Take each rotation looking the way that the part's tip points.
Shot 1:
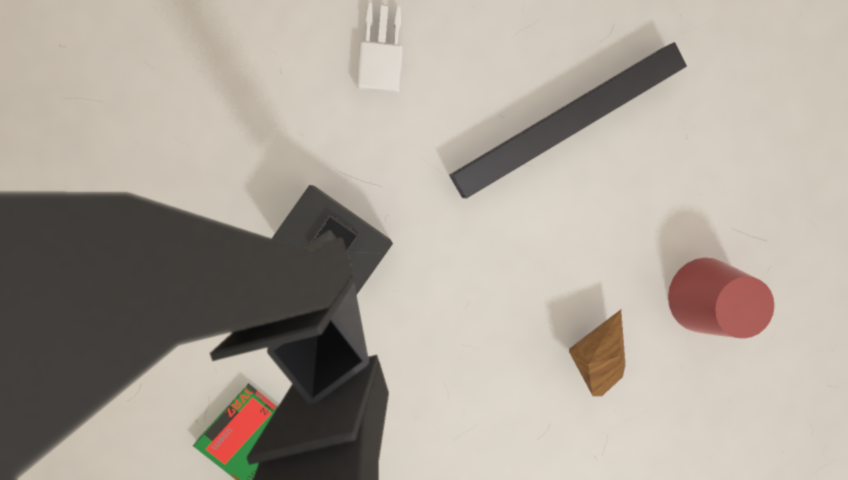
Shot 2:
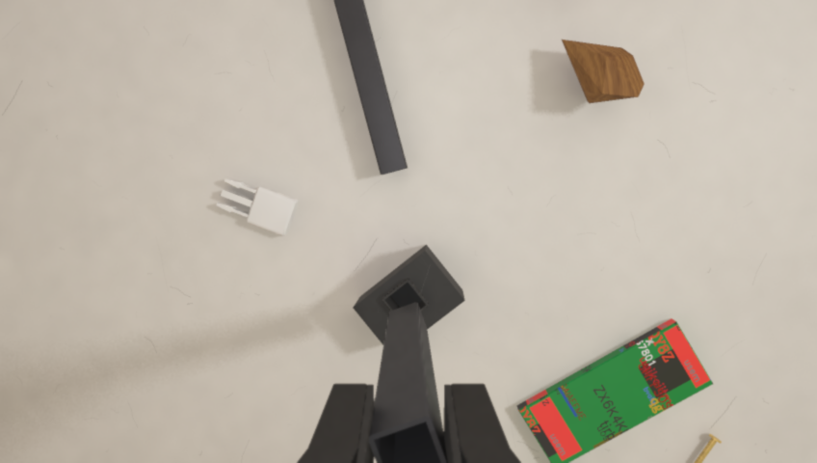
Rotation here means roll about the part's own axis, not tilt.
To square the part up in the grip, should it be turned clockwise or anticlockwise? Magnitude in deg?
Clockwise, 20°
